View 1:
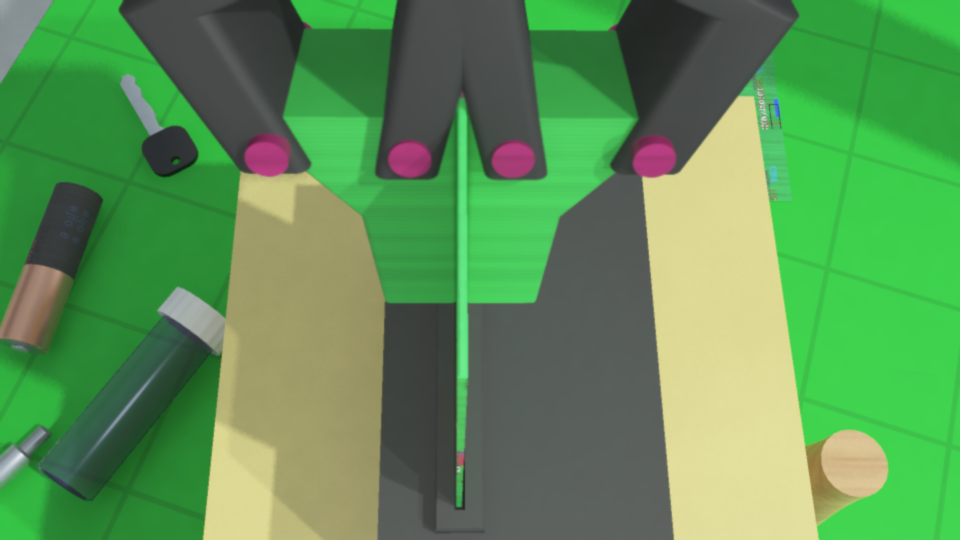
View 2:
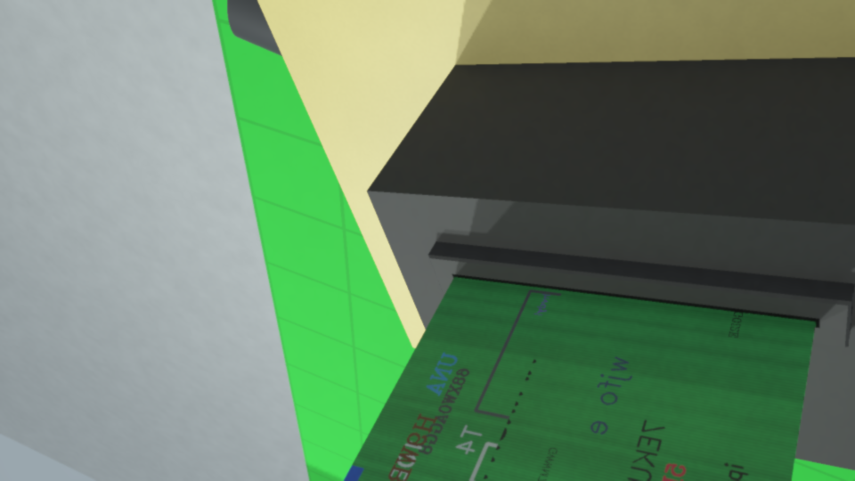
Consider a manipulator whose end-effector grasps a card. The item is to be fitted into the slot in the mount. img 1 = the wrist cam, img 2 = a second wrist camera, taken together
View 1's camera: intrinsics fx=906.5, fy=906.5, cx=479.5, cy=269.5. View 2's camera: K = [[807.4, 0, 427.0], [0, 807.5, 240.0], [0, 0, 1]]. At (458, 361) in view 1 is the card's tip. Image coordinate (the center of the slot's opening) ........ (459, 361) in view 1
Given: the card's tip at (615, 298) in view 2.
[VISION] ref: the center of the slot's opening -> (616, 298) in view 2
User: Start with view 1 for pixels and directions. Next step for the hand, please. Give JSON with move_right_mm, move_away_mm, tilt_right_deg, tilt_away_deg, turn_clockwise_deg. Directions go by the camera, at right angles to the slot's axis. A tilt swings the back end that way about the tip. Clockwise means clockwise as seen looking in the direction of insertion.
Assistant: {"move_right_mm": 0.1, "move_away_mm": 0.0, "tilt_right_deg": 0, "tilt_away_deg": 0, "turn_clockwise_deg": 0}
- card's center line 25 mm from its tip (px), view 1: (459, 318)
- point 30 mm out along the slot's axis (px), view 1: (460, 308)
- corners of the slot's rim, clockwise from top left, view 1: (454, 232), (463, 232), (464, 507), (454, 507)
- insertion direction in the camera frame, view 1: [-0.03, 0.38, 0.92]
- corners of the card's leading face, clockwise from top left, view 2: (462, 277), (804, 319), (804, 323), (463, 281)
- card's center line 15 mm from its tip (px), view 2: (587, 377)
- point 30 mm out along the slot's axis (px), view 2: (553, 469)
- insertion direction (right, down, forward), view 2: [0.41, -0.68, 0.61]
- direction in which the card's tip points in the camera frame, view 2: [0.41, -0.68, 0.61]
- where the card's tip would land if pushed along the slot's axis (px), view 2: (616, 297)
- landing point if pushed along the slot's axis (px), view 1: (458, 361)
